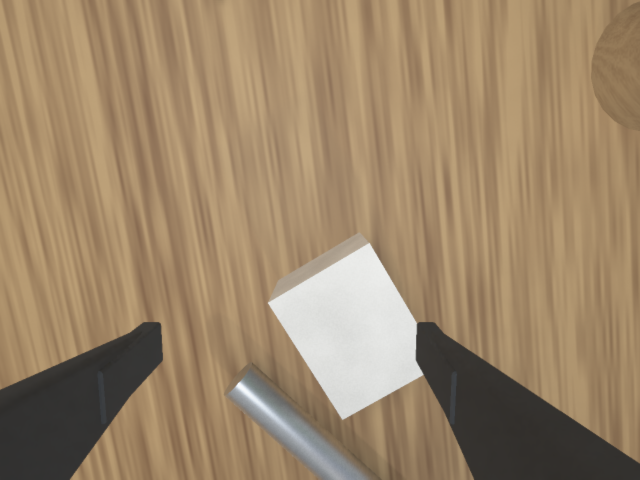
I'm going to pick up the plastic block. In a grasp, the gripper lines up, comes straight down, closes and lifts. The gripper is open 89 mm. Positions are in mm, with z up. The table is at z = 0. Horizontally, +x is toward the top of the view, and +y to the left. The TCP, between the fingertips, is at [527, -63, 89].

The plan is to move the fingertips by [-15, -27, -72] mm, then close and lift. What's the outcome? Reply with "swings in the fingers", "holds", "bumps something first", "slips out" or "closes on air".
holds

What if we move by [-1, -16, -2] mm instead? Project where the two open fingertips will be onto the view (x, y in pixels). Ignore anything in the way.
[210, 342] and [460, 342]
